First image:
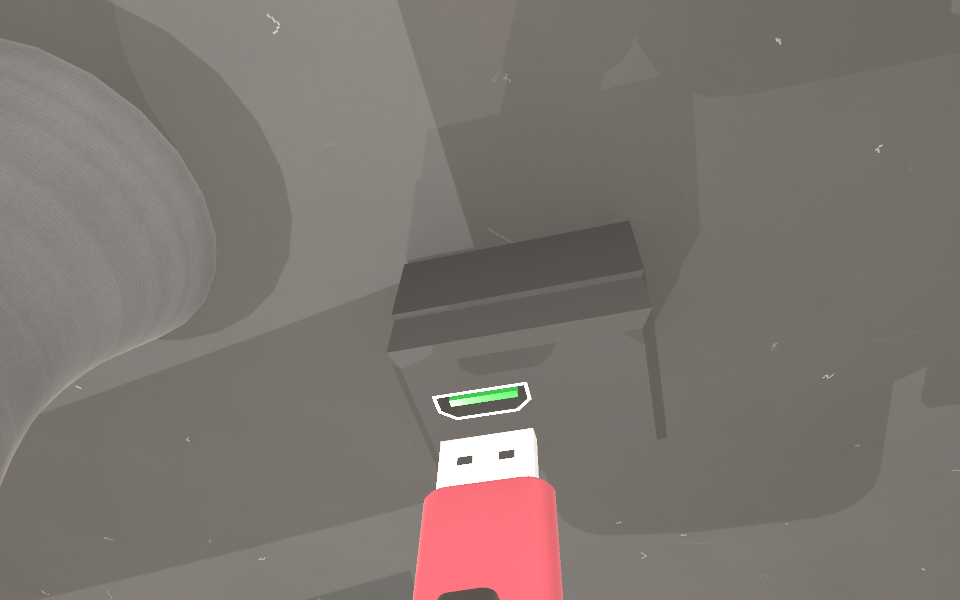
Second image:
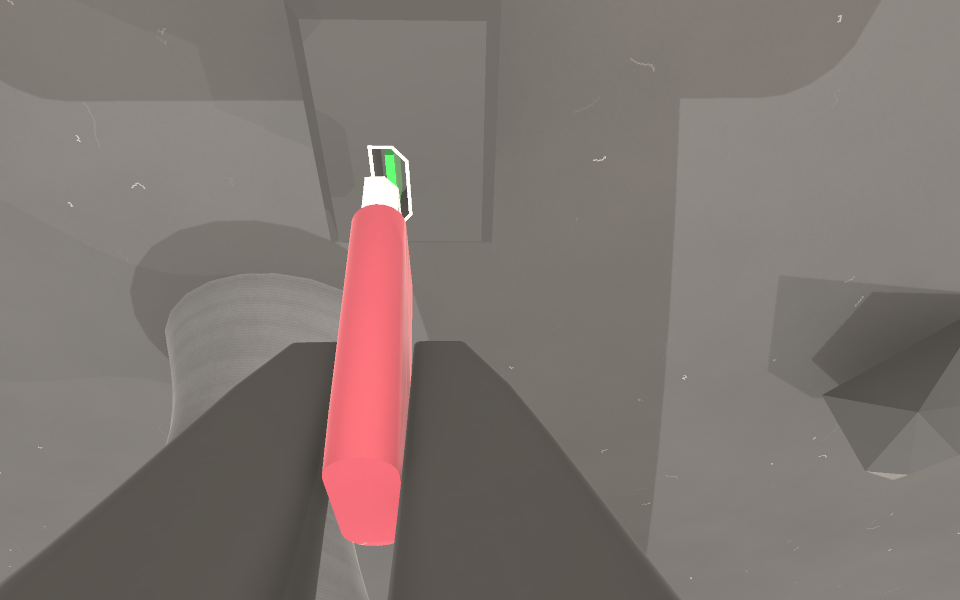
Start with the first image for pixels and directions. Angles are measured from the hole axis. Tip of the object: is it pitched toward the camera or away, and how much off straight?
Toward, 3°
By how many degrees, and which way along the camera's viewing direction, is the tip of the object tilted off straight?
3° toward the camera
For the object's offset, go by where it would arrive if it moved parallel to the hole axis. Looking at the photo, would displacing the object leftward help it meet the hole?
Yes
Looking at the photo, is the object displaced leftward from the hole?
No
